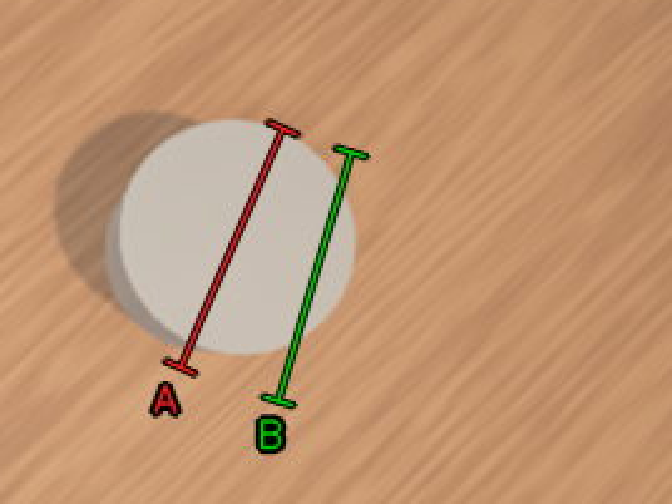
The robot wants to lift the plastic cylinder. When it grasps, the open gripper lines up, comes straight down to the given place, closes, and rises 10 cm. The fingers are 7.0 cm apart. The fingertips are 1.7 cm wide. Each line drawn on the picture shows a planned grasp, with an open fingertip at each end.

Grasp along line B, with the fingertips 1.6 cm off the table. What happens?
It slips out as the fingers close.
